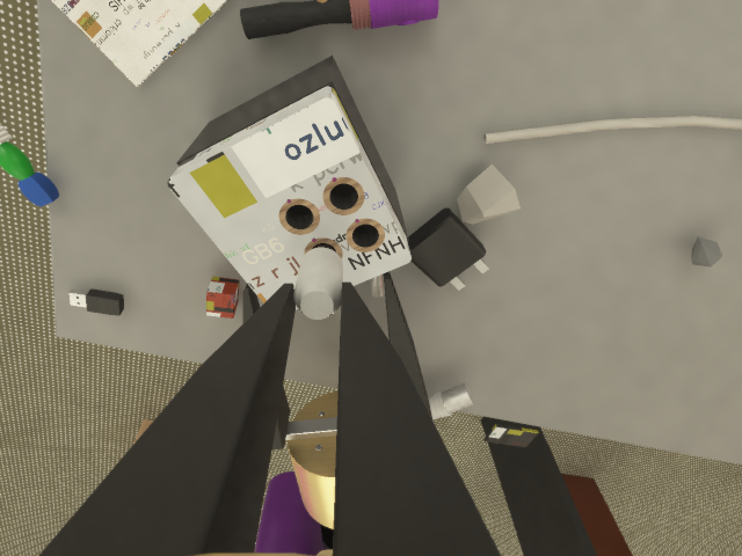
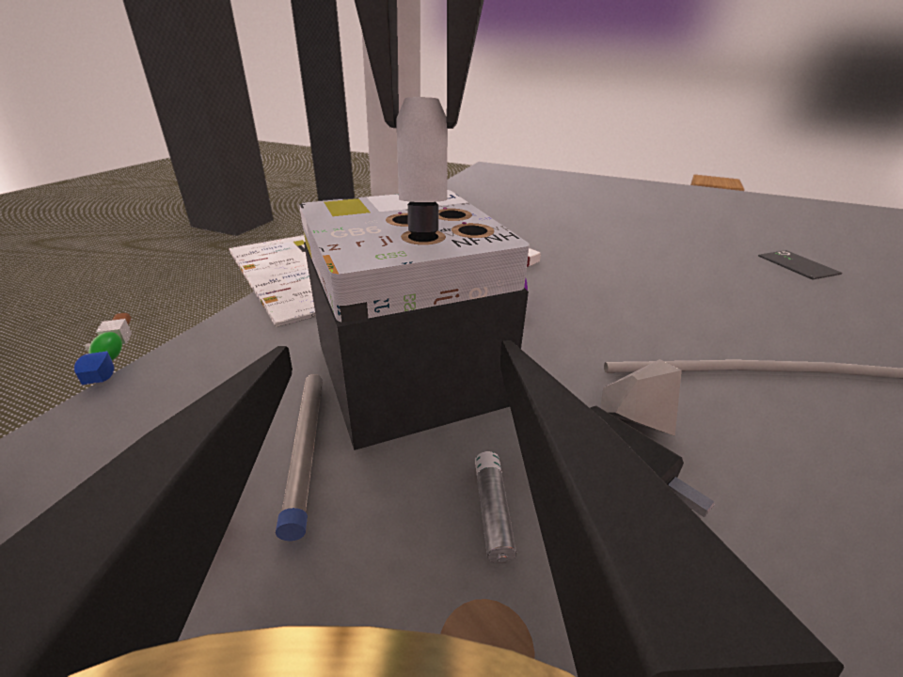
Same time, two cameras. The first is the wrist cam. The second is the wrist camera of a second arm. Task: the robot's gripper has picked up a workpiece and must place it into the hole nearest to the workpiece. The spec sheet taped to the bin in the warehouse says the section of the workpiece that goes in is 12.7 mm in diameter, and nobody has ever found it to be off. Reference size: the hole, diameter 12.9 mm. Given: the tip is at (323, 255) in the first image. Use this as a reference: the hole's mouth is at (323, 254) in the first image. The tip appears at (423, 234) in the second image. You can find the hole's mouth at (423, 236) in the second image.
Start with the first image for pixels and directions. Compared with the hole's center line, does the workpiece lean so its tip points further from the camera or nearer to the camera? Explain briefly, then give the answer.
If it were straight, the workpiece would be seen about 33° from end-on
It's seen about 23° from end-on
Its back end leans 33 - 23 = 10° nearer to the camera, so its tip points further from the camera
Answer: further
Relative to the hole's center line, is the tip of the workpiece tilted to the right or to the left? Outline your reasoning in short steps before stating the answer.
Tip at (323, 255)
50 mm back along its center line: (317, 305)
If it were straight, that would be at (320, 323)
The difference has a component of 4.4 px to the left
At about 2.57 px/mm, that's 4.4 / 2.57 = 1.7 mm
Its back end leans asin(1.7 / 50) = 2° that way, so its tip points to the right
Answer: right
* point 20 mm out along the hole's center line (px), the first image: (322, 278)
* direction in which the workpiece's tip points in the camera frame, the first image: [-0.05, -0.43, 0.90]
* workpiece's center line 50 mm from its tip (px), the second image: (421, 99)
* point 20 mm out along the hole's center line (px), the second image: (422, 188)
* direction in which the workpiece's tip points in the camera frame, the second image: [-0.01, 0.92, 0.39]
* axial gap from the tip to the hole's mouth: 1.0 mm
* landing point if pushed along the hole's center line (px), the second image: (423, 236)
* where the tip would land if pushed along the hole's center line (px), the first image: (323, 254)
